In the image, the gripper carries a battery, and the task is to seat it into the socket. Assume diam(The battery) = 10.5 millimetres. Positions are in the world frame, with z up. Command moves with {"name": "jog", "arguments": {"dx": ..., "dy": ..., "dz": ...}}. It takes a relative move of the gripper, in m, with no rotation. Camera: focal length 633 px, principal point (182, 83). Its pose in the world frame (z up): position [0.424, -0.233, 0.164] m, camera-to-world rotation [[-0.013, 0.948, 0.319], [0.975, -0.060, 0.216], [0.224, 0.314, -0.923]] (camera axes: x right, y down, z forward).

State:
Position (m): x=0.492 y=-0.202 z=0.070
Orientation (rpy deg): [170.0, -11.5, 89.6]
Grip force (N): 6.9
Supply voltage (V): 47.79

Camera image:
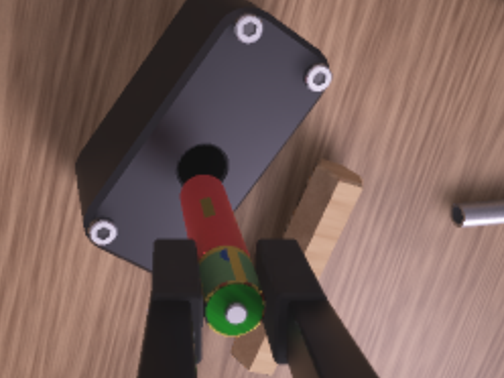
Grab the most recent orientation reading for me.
[170.0, -11.5, 89.6]

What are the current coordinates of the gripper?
x=0.492 y=-0.202 z=0.070
